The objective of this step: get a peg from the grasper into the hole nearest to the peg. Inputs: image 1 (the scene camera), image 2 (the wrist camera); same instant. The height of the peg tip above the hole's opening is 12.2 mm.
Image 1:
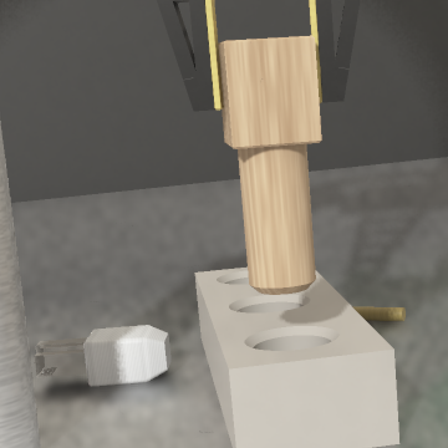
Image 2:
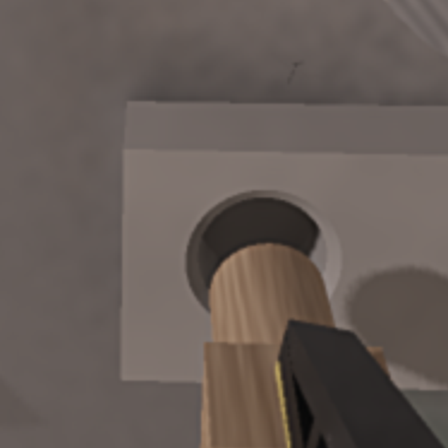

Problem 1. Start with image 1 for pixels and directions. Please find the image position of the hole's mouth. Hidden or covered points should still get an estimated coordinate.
(291, 337)

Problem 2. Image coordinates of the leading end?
(283, 289)

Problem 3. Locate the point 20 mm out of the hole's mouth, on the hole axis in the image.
(285, 256)

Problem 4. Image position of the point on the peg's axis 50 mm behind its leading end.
(266, 74)

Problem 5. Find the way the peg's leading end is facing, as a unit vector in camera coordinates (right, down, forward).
[0.06, 0.97, 0.22]

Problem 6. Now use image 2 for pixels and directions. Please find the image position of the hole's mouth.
(263, 262)

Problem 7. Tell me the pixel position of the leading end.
(266, 290)

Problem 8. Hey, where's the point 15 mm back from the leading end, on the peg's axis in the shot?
(274, 341)

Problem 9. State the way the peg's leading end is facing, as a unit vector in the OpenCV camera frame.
[0.08, -0.34, 0.94]

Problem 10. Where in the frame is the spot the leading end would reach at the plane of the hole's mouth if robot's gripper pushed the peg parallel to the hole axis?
(260, 254)

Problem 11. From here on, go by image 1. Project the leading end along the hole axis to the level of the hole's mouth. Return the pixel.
(287, 338)

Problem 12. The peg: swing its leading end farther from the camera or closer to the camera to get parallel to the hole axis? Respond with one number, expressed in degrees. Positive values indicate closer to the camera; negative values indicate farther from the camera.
0

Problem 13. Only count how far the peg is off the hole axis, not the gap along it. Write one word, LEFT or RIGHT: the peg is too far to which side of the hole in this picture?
LEFT

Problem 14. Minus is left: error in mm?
-1.1 mm

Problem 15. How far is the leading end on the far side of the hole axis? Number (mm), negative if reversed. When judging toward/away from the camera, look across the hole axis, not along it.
-0.6
